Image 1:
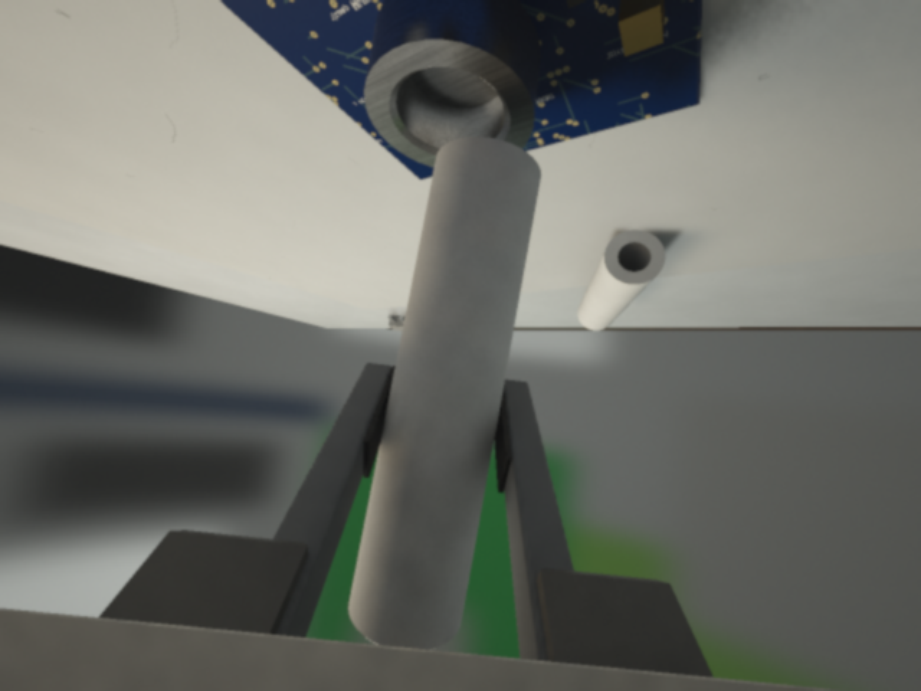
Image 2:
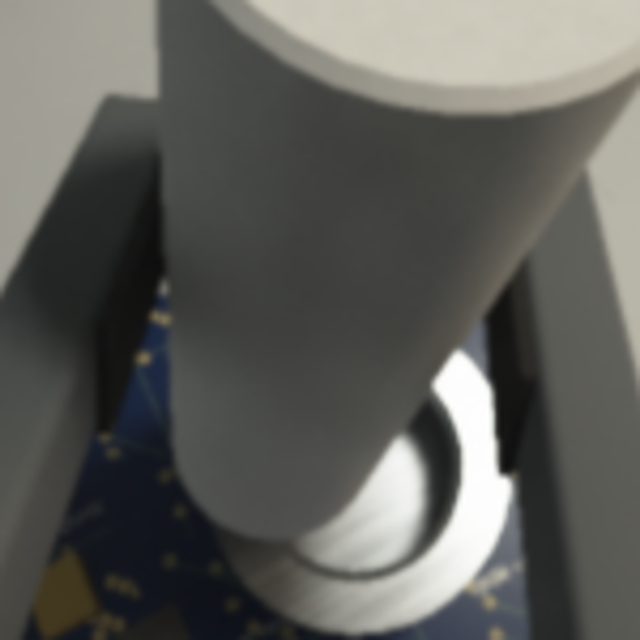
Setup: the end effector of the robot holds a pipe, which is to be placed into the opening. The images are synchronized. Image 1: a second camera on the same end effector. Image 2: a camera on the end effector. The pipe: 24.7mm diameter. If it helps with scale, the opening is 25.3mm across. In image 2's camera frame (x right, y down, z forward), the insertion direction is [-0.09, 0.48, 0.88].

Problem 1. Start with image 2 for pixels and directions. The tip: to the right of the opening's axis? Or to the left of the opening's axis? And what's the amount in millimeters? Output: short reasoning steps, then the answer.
Tip at (278, 428), opening at (357, 461)
Gap along the axis ≈ 10.6 mm
Pushed straight in, it lands at (278, 443)
Its miss has a component of 79.6 px left
Scale that way ≈ 7.84 px/mm
Offset = 79.6 / 7.84 = 10.2 mm
Answer: 10.2 mm left

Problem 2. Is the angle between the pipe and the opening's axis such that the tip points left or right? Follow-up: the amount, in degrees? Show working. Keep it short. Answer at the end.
Tip at (278, 428)
50 mm back along its center line: (321, 277)
If it were straight, that would be at (276, 314)
The difference has a component of 43.7 px right
At about 12.5 px/mm, that's 43.7 / 12.5 = 3.5 mm
Its back end leans asin(3.5 / 50) = 4° that way, so its tip points left
Answer: 4 degrees left

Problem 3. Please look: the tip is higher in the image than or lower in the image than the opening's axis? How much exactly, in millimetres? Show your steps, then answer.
Tip at (278, 428), opening at (357, 461)
Gap along the axis ≈ 10.6 mm
Pushed straight in, it lands at (278, 443)
Its miss has a component of 16.8 px toward the top of the picture
Scale that way ≈ 8.23 px/mm
Offset = 16.8 / 8.23 = 2.0 mm
Answer: 2.0 mm higher

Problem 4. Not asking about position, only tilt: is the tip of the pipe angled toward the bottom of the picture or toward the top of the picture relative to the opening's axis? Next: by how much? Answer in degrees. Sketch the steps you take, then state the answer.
Tip at (278, 428)
50 mm back along its center line: (321, 277)
If it were straight, that would be at (276, 314)
The difference has a component of 39.0 px toward the top of the picture
At about 12.26 px/mm, that's 39.0 / 12.26 = 3.2 mm
Its back end leans asin(3.2 / 50) = 4° that way, so its tip points toward the bottom of the picture
Answer: 4 degrees down

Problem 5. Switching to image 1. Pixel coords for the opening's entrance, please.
(449, 120)

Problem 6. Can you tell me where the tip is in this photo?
(488, 171)

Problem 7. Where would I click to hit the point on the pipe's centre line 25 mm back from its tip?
(468, 275)

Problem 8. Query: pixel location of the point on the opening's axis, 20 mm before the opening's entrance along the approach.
(439, 200)

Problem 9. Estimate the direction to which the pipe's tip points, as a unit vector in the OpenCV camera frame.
[0.18, -0.98, 0.05]

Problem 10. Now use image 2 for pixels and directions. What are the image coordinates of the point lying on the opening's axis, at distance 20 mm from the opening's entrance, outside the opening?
(368, 433)

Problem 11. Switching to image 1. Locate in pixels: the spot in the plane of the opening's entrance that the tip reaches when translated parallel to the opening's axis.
(492, 129)

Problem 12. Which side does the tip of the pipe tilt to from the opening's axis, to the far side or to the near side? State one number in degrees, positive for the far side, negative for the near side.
-4

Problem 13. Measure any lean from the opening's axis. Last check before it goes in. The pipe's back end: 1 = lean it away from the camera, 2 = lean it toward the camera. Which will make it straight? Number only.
2

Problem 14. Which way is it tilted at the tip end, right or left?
right

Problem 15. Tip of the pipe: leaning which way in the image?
Right
